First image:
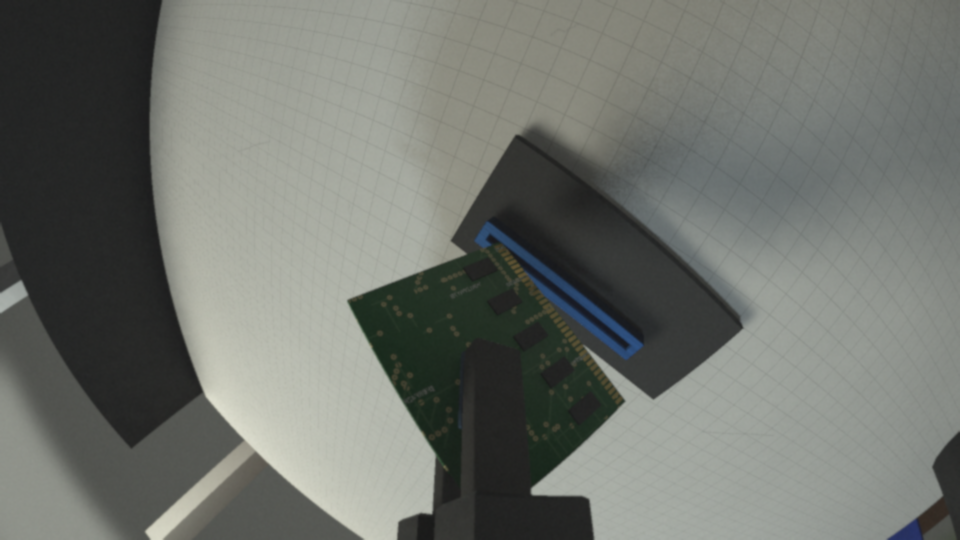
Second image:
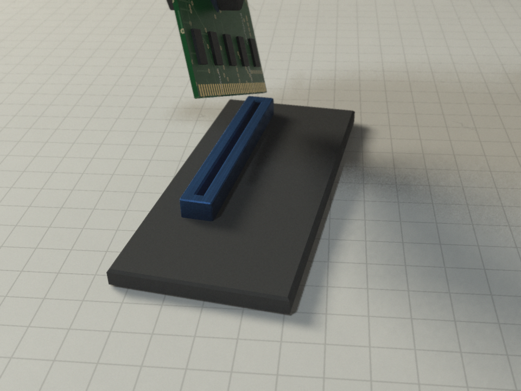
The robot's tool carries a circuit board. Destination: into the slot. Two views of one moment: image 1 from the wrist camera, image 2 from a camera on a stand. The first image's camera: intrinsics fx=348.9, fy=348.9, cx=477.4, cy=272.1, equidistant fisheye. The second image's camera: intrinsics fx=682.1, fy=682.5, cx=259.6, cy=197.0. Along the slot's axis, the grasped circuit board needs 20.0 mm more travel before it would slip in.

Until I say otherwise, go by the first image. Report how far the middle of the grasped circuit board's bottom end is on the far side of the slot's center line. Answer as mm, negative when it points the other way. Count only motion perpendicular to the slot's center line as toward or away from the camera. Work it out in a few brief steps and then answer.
The first image: leading end at (561, 318), slot at (561, 293)
The second image: leading end at (235, 95), slot at (232, 142)
Let g be the gap along the axis, d the offset away from the first image's camera, and s the offset to the right in the first image
s ≈ 3.4 mm
In the first image it looks 7.8 mm out along the axis: 0.49 g + 0.87 d - 0.02 s = 7.8
In the second image it looks 16.0 mm out along the axis: 0.88 g - 0.47 s = 16.0
Solving: g = 20.0 mm, d = -2.2 mm
So: -2.2

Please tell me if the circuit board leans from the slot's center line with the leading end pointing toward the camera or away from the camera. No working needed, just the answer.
toward

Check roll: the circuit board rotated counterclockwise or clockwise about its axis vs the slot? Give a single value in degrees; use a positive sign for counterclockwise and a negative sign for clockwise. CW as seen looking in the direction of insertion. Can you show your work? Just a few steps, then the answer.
Across its leading end, its midline runs from (502, 245) to (622, 398)
Matched to the slot, that would run from (503, 244) to (621, 398)
So it's rolled about 1° counterclockwise
So: 1

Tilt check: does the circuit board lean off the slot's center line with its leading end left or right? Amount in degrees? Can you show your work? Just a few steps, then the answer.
Leading end at (561, 318)
50 mm back along its center line: (437, 392)
If it were straight, that would be at (515, 428)
The difference has a component of 90.7 px left
At about 4.03 px/mm, that's 90.7 / 4.03 = 22.5 mm
Its back end leans asin(22.5 / 50) = 27° that way, so its leading end points right
So: 27° right

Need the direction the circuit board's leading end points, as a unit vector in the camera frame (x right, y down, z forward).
[0.78, -0.32, 0.53]

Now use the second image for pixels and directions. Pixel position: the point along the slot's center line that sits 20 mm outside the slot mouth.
(229, 91)

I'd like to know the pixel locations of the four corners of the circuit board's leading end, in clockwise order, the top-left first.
(196, 98), (201, 97), (266, 92), (262, 93)

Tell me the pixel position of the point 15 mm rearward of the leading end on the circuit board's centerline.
(226, 52)

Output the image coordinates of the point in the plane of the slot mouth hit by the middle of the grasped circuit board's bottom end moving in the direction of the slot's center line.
(238, 146)

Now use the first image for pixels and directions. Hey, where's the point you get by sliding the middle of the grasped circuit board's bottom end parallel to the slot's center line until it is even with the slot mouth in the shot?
(571, 292)

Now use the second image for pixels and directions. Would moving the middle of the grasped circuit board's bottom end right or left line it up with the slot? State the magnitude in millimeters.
2.1 mm left

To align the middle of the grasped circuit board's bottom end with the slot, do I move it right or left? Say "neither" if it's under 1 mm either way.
left

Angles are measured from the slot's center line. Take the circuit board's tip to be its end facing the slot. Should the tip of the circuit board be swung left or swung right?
It should be swung left.

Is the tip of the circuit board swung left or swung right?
It's swung right.
